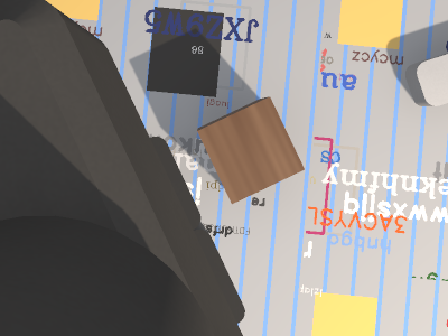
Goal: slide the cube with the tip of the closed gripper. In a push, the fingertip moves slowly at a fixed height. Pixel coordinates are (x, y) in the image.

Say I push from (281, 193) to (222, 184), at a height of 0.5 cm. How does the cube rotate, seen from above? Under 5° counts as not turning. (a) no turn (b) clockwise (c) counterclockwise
b
